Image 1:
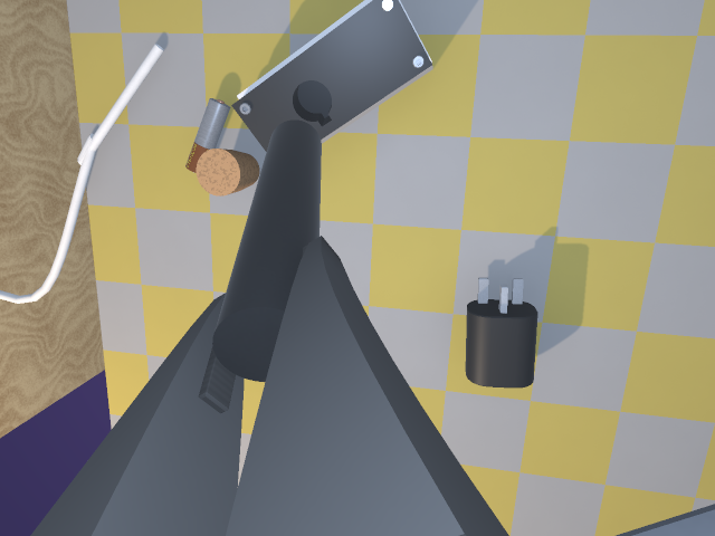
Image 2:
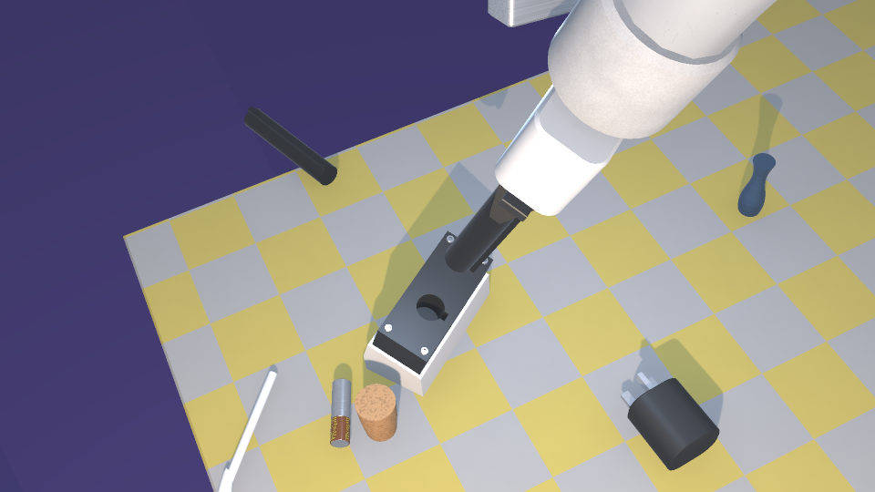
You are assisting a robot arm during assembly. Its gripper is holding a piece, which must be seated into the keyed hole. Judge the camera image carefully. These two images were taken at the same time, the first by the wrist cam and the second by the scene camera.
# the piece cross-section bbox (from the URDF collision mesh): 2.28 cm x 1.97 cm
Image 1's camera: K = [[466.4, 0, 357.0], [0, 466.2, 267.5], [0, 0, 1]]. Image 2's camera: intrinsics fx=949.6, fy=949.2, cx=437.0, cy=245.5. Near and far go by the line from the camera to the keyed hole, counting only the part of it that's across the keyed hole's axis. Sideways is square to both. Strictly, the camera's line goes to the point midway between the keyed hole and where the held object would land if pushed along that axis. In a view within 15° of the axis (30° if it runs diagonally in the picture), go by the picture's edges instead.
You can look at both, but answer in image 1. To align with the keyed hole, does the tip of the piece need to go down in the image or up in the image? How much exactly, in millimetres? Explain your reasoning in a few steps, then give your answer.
Tip at (295, 145), keyed hole at (312, 101)
Gap along the axis ≈ 84.2 mm
Pushed straight in, it lands at (314, 106)
Its miss has a component of 5.0 px down in the image
Scale that way ≈ 1.94 px/mm
Offset = 5.0 / 1.94 = 2.6 mm
Answer: 2.6 mm up
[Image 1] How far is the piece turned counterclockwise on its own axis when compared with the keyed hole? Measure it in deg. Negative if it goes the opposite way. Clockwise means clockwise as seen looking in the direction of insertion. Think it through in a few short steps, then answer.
Across its tip, its midline runs from (277, 120) to (313, 168)
Matched to the keyed hole, that would run from (277, 120) to (313, 168)
So it's rolled about 0°
Answer: 0
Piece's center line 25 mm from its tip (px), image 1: (292, 171)
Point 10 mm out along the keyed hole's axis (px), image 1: (310, 104)
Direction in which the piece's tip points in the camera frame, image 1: [-0.05, -0.57, 0.82]
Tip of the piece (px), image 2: (459, 258)
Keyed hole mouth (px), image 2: (430, 307)
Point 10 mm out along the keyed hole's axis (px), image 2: (433, 301)
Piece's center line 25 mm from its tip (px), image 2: (471, 243)
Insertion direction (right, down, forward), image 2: [-0.20, 0.46, 0.87]
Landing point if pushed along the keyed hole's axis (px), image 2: (433, 309)
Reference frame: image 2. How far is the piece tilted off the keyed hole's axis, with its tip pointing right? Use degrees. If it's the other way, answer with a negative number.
-7
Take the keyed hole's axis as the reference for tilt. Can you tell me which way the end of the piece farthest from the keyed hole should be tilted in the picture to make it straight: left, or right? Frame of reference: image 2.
Left
